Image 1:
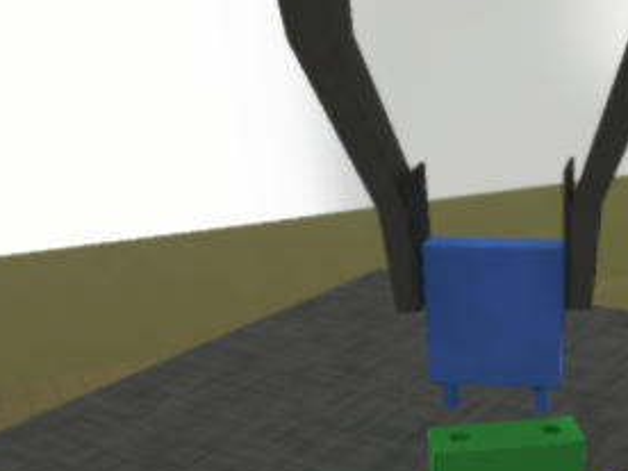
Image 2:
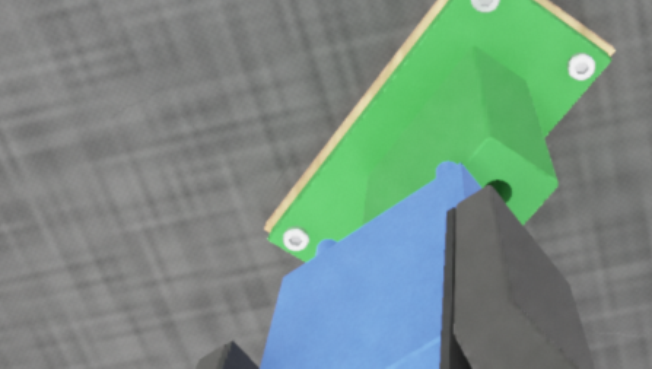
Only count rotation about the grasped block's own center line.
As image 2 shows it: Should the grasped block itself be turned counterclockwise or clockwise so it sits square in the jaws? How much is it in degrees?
0°

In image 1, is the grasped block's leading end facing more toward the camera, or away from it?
away
